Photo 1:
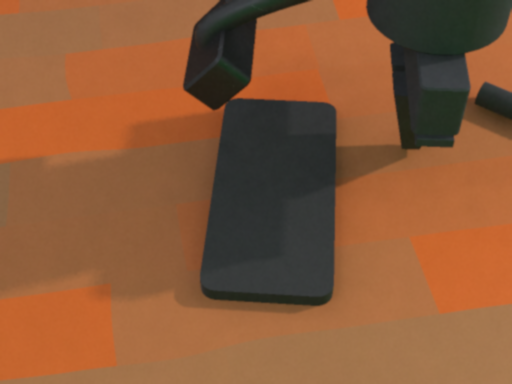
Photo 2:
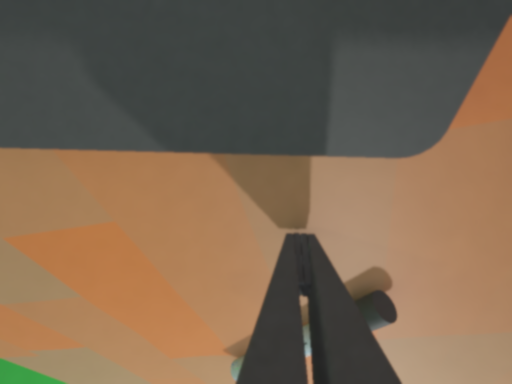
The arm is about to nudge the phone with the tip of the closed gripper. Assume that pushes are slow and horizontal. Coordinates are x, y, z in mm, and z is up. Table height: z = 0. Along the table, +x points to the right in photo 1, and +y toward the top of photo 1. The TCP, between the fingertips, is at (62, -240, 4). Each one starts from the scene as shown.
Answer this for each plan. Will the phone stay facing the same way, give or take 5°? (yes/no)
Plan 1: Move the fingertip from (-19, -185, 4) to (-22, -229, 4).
yes
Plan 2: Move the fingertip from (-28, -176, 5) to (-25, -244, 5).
yes
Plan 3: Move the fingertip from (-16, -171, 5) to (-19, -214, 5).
yes
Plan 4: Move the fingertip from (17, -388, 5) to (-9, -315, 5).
yes
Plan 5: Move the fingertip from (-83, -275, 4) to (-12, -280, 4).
yes
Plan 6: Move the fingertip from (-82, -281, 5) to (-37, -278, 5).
yes
